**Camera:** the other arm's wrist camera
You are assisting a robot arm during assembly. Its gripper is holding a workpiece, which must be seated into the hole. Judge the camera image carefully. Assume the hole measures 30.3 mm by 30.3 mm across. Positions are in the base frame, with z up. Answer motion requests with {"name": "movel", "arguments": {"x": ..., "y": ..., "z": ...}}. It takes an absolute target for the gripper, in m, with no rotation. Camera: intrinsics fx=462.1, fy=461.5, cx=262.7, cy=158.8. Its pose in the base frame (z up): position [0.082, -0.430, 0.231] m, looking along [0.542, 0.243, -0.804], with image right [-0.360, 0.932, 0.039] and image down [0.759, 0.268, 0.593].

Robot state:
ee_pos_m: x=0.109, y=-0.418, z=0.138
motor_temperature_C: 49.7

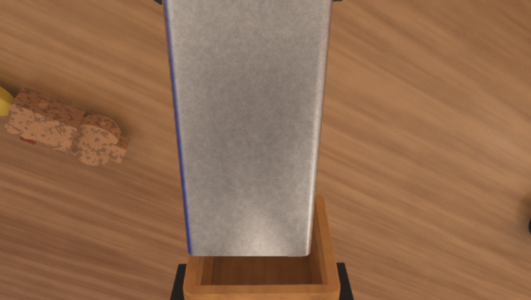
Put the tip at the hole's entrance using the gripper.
{"name": "movel", "arguments": {"x": 0.114, "y": -0.413, "z": 0.140}}
